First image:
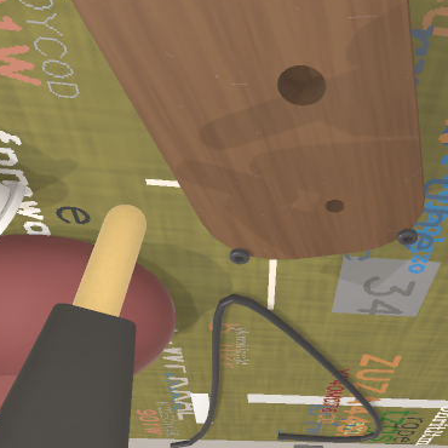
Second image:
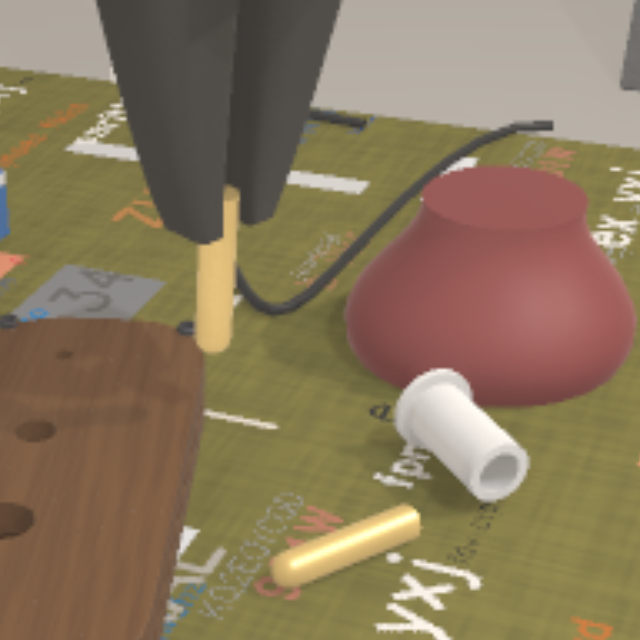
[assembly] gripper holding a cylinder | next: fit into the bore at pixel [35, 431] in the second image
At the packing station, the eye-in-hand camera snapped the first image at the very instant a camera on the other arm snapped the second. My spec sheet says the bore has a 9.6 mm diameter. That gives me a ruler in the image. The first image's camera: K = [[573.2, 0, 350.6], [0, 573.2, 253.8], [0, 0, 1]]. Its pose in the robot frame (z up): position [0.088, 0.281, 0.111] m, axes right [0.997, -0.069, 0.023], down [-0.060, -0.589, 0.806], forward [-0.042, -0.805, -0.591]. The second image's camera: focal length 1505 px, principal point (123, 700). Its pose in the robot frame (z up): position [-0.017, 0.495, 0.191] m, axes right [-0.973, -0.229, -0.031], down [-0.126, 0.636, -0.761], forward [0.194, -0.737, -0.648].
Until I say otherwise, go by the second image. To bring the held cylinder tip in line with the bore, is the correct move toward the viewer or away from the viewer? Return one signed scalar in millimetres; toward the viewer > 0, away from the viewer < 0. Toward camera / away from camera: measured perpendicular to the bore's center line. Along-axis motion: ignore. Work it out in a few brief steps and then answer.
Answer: The second image: tip at (212, 351), bore at (35, 431)
The first image: tip at (130, 209), bore at (301, 86)
Let g be the gap along the axis, d the offset away from the second image's camera, and s the offset to the right in the second image
s ≈ 40.3 mm
In the second image it looks 14.7 mm out along the axis: 0.87 g + 0.5 d - 0.03 s = 14.7
In the first image it looks -34.0 mm across the axis (right is positive): 0.41 d - 0.91 s = -34.0
Solving: g = 14.5 mm, d = 6.5 mm
So: 6.5
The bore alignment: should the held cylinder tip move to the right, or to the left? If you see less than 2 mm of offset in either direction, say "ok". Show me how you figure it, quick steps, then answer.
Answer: Tip at (212, 351), bore at (35, 431)
Gap along the axis ≈ 14.7 mm
Pushed straight in, it lands at (211, 409)
Its miss has a component of 177.0 px to the right
Scale that way ≈ 4.39 px/mm
Offset = 177.0 / 4.39 = 40.3 mm
So: Left
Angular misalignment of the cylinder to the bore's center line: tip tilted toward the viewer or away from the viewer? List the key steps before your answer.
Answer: If it were straight, the cylinder would be seen about 63° from end-on
It's seen about 60° from end-on
Its tail end leans 63 - 60 = 3° toward the viewer, so its tip points away from the viewer
So: Away
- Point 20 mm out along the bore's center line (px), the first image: (298, 158)
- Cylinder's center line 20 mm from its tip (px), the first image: (103, 290)
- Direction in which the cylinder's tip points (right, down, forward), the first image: [0.02, -0.79, 0.61]
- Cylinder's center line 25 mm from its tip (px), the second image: (217, 245)
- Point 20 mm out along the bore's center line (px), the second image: (29, 350)
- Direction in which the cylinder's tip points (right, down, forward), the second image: [0.00, 0.74, 0.68]
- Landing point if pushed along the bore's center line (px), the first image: (144, 159)
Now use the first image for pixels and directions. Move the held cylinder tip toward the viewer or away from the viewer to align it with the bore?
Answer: Toward
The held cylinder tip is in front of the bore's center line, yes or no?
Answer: No
